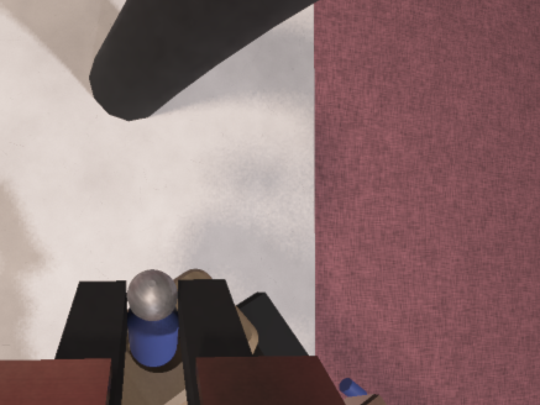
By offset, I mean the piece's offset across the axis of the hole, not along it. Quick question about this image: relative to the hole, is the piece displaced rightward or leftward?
It's displaced leftward.
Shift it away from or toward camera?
Away
